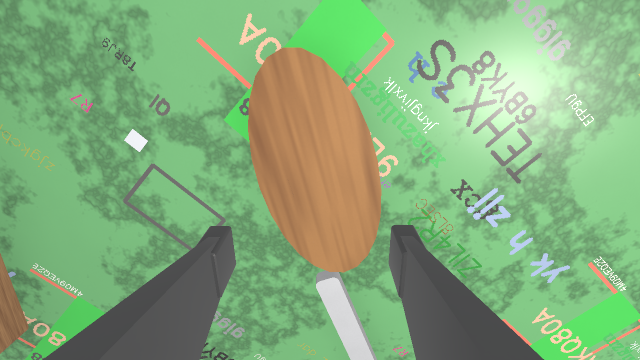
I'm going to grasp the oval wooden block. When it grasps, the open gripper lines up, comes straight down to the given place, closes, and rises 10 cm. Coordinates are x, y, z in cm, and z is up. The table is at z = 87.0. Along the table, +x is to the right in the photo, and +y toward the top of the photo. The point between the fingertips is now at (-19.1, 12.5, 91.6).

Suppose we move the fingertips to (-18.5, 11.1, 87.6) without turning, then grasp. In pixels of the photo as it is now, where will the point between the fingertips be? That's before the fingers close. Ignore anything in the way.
(326, 226)

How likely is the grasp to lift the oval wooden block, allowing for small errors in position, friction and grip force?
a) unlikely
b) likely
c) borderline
b
